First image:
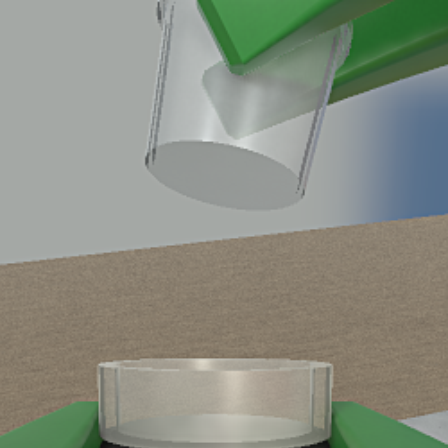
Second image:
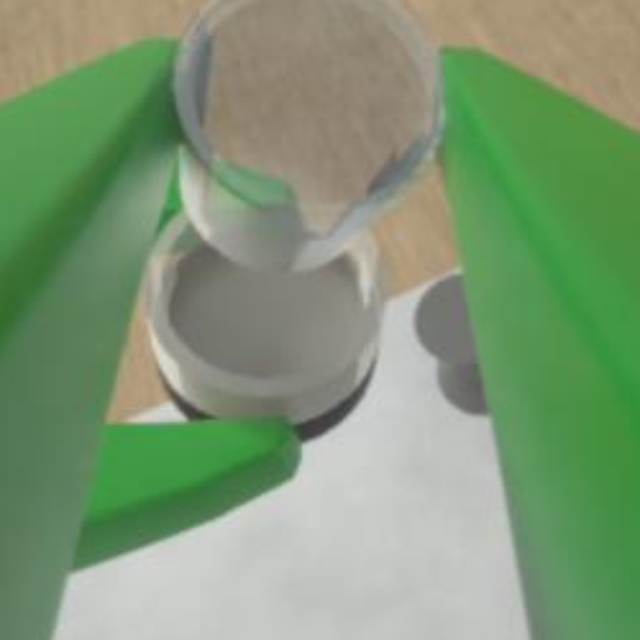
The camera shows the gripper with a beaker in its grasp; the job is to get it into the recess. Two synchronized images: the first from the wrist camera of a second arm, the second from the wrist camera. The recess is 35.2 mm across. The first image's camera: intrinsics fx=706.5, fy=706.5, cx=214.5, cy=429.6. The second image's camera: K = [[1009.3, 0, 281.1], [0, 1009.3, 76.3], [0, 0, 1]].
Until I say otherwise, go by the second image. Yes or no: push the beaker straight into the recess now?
No. Tilt the beaker's back end 9 degrees left and 12 degrees away from the camera, pivoting on its leading end. Then guide it straight in.
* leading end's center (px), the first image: x=224, y=179
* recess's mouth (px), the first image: x=215, y=363
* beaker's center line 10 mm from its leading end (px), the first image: x=235, y=123
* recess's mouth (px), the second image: x=265, y=279
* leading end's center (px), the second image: x=277, y=178
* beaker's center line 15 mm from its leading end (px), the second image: x=295, y=133
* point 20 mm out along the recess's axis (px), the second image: x=263, y=214
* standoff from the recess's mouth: 31.9 mm
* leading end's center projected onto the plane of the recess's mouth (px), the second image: x=278, y=289
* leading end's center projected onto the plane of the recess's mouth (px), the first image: x=224, y=363
